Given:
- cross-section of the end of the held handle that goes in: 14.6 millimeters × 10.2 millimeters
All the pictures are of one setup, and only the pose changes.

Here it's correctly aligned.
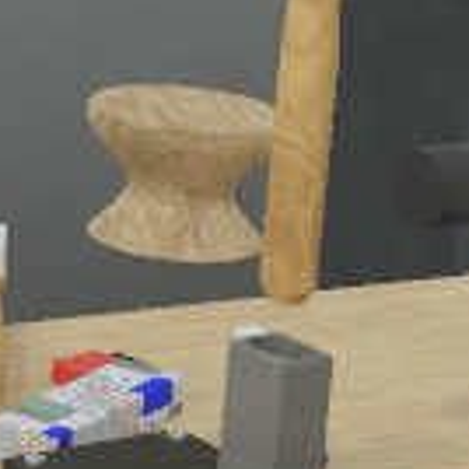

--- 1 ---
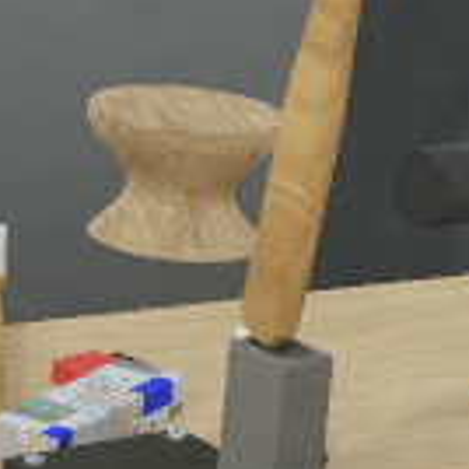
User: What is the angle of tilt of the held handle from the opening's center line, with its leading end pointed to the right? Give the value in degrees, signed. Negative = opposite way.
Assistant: -6

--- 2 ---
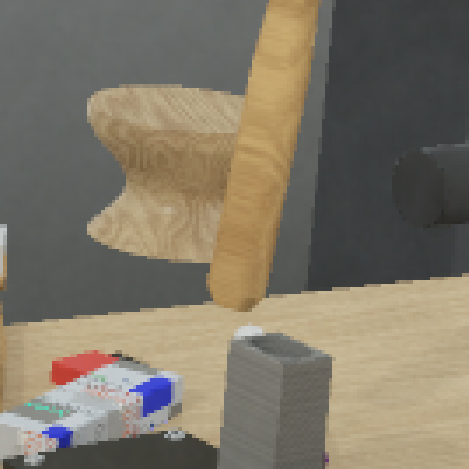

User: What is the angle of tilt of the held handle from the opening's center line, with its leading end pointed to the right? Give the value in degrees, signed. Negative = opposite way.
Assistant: -6

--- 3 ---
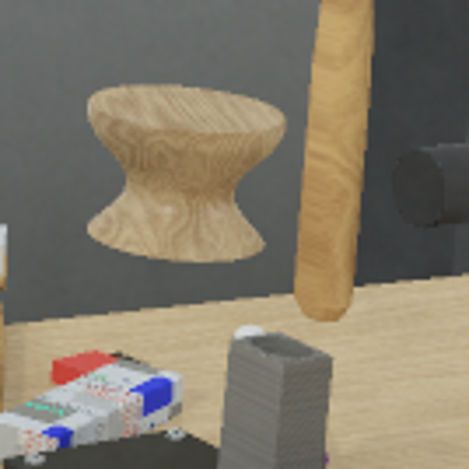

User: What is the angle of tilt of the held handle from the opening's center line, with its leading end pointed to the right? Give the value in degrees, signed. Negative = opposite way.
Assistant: 1

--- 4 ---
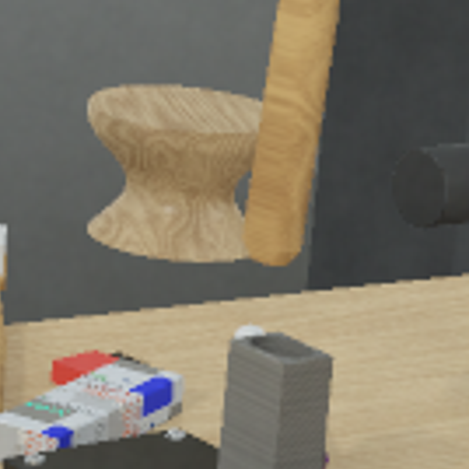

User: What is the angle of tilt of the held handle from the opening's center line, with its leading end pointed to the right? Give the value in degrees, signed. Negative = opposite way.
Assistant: -3

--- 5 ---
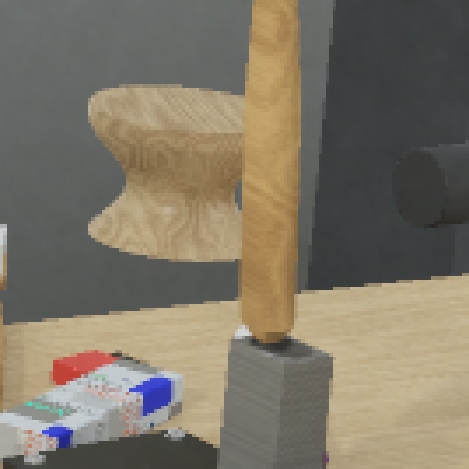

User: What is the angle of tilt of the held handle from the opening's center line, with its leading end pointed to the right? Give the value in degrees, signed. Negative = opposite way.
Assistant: 4

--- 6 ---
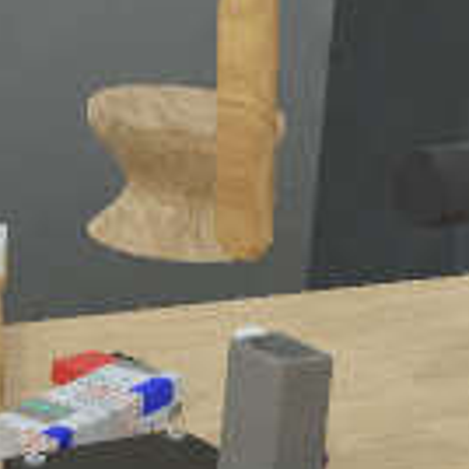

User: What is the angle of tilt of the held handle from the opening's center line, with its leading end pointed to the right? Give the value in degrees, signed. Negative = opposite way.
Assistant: 4

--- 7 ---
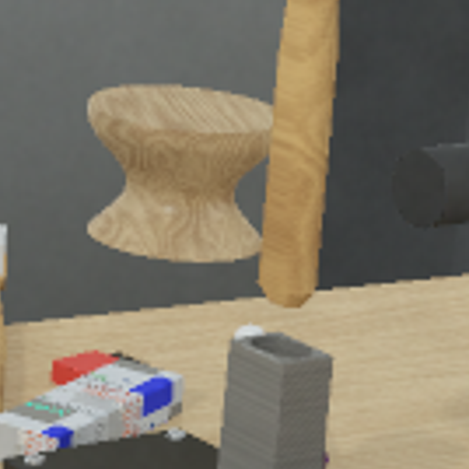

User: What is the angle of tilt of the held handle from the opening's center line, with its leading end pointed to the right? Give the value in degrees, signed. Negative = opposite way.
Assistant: 0
